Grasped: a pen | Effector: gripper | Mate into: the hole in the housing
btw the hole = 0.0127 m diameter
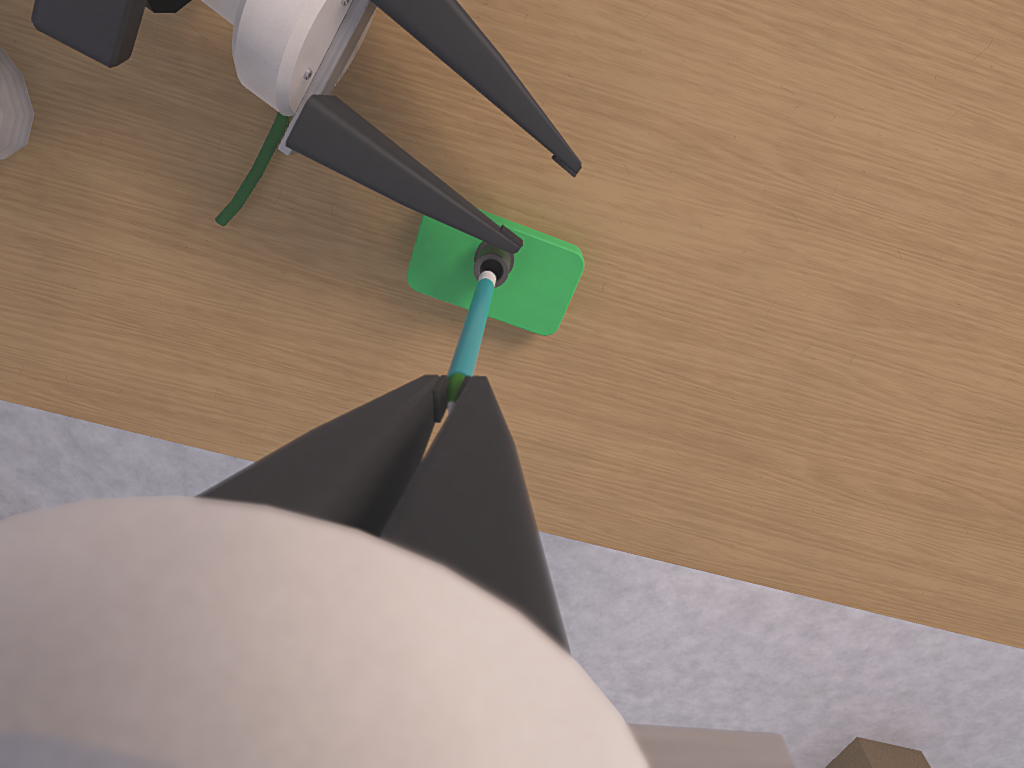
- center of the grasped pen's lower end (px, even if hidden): (487, 278)
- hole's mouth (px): (491, 271)
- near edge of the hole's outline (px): (494, 260)
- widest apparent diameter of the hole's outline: 23 px
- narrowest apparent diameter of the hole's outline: 22 px
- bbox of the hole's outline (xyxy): [479, 259, 502, 282]
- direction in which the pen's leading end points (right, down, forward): [0.04, -0.47, 0.88]
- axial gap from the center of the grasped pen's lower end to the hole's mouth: 13.3 mm
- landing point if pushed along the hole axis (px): (489, 271)
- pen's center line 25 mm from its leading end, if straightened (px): (483, 293)
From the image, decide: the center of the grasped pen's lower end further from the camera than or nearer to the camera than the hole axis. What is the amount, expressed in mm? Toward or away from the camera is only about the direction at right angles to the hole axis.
0.4 mm further
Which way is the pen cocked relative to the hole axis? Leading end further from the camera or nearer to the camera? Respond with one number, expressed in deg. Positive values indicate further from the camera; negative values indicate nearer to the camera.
0
